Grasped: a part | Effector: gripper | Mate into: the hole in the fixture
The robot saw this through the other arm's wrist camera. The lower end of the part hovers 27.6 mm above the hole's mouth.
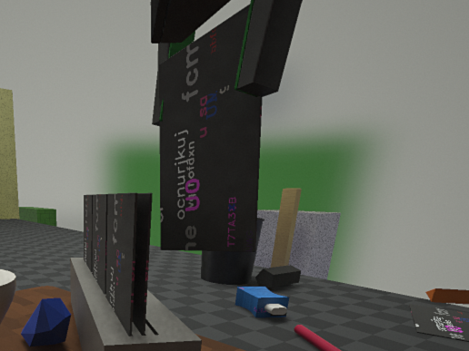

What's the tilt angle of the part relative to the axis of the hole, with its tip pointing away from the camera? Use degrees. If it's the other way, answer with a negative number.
-5
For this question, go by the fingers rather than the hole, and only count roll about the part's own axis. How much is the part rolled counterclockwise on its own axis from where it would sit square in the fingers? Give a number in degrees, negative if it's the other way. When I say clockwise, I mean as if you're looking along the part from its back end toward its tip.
10
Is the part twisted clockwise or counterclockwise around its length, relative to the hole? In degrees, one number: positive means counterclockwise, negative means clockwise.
22
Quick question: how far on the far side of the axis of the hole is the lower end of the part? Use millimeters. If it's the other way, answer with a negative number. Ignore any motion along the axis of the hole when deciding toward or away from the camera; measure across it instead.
10.5
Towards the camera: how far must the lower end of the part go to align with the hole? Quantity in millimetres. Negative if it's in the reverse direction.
10.5
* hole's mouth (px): (138, 312)
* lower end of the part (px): (201, 250)
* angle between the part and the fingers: 9°
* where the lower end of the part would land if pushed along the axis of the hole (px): (195, 309)
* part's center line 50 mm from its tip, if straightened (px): (213, 127)
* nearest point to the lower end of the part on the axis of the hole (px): (141, 251)
